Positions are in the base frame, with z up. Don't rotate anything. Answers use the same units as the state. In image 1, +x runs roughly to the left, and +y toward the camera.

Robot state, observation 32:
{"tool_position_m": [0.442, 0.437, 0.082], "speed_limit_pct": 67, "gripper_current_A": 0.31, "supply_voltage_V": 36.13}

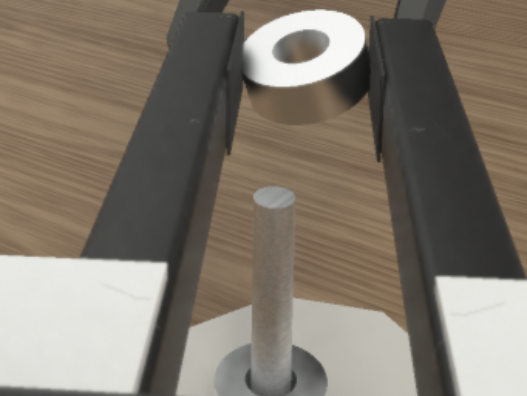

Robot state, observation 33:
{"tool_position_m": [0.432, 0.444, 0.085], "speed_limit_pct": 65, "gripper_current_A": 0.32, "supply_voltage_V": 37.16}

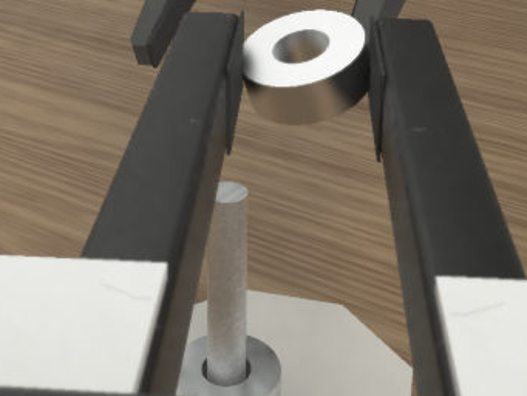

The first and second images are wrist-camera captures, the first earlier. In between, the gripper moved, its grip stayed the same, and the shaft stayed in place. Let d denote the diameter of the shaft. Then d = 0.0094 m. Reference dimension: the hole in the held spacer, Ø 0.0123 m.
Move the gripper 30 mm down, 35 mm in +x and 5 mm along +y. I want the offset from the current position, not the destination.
[0.035, 0.005, -0.030]
